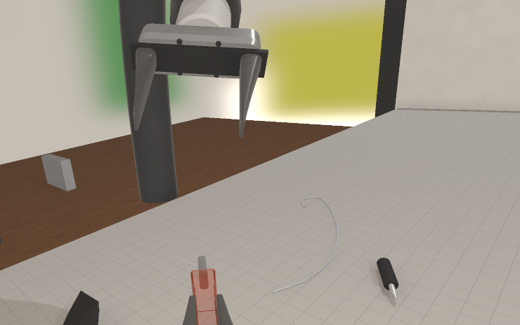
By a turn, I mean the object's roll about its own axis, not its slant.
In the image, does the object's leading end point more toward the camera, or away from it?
away
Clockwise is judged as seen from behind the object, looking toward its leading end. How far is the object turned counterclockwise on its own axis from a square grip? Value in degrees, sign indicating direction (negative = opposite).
2
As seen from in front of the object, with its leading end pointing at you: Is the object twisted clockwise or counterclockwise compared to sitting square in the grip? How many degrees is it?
2° clockwise
